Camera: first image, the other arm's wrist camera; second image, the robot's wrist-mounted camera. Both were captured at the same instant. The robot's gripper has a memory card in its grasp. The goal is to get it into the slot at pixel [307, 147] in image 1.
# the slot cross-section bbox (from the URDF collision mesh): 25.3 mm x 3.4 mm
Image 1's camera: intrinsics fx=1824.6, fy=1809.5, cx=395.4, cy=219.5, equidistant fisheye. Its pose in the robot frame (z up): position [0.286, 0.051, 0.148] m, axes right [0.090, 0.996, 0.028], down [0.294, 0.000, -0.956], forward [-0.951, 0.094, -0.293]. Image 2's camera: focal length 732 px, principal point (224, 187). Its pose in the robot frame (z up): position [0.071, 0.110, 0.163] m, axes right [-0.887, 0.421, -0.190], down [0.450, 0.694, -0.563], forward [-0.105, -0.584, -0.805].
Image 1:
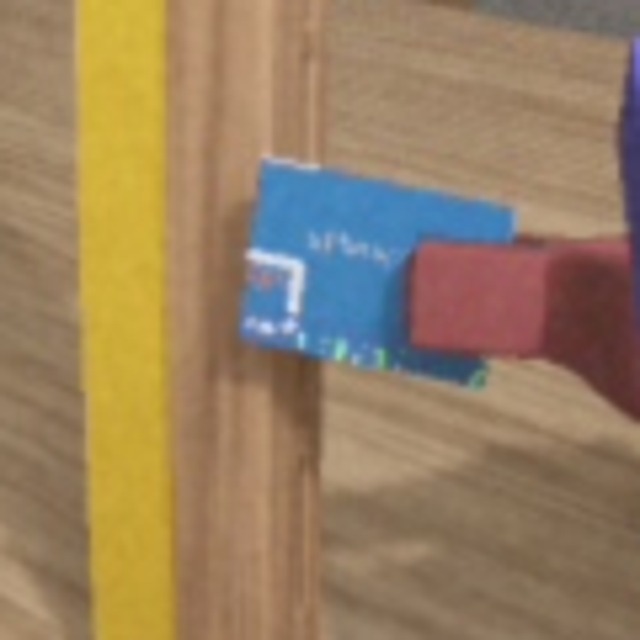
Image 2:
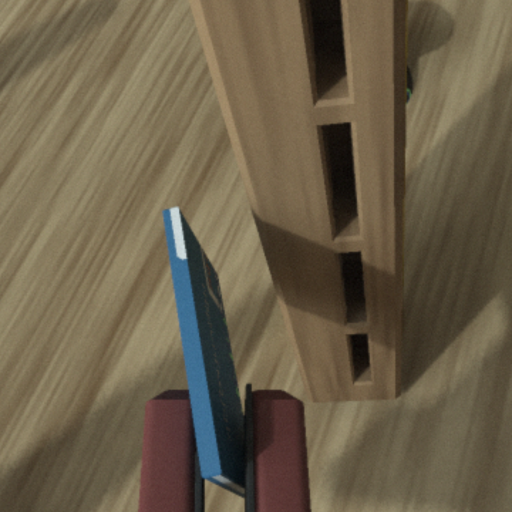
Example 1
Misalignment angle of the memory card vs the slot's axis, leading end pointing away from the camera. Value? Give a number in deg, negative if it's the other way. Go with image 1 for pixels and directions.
-12

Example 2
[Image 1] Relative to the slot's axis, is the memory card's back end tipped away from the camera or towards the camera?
Away

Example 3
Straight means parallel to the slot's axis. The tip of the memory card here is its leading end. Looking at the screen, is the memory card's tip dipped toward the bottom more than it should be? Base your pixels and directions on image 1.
No

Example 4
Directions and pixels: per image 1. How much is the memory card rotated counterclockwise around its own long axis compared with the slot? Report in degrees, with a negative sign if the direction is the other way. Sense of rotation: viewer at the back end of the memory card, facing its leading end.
1

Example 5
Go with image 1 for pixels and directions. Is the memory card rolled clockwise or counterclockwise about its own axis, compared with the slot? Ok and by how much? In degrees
Counterclockwise, 1 degree

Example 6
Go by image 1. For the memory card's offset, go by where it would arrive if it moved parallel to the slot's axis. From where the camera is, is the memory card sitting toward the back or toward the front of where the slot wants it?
front

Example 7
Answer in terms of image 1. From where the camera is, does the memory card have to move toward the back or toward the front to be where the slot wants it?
back

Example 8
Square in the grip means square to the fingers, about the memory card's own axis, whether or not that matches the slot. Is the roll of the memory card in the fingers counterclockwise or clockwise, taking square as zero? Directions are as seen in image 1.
Counterclockwise

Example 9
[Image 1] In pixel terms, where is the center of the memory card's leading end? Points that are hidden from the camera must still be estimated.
(250, 247)

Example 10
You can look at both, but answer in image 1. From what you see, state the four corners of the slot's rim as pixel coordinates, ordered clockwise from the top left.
(303, 59), (314, 54), (311, 233), (301, 239)

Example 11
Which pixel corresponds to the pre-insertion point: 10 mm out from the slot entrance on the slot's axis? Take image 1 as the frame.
(376, 156)

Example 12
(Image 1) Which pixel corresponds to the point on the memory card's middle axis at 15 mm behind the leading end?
(365, 271)

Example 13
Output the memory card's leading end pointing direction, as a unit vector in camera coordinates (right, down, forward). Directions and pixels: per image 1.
[-0.97, -0.20, 0.15]

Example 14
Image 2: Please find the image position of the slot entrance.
(342, 189)

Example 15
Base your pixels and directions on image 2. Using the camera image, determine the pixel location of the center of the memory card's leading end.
(192, 244)

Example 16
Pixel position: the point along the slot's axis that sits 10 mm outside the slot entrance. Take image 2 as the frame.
(348, 258)

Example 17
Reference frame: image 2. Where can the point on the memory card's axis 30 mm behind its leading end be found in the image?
(230, 470)

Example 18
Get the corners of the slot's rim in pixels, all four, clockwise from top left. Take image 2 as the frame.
(321, 127), (351, 124), (360, 238), (336, 240)

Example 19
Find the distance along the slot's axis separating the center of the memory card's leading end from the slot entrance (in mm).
1.8 mm

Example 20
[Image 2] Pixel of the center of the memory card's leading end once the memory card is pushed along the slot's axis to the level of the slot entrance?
(193, 234)

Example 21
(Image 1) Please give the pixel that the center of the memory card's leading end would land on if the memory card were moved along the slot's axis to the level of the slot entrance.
(237, 245)
